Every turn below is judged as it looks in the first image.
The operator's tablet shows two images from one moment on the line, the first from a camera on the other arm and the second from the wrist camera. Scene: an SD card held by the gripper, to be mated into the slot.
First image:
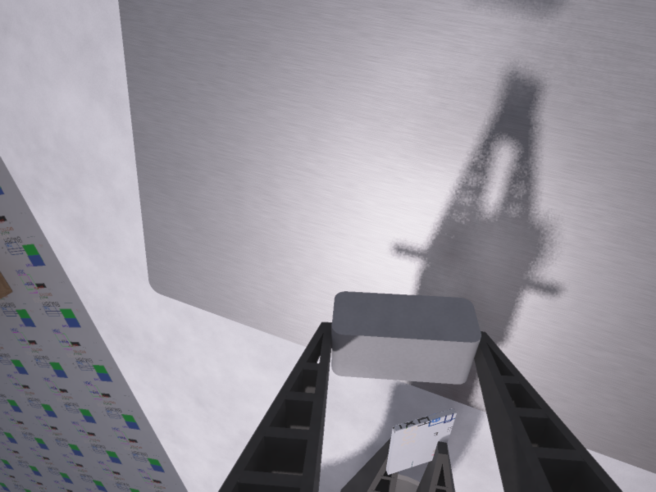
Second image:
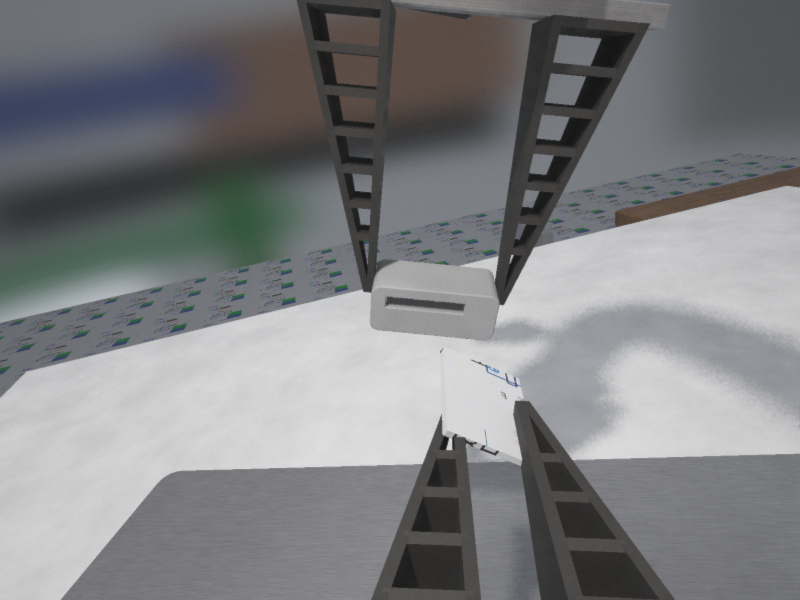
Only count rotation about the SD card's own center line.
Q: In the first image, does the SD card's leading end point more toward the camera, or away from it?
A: Toward

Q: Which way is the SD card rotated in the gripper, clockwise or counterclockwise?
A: Counterclockwise

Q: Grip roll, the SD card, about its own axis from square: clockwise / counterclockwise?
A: Counterclockwise
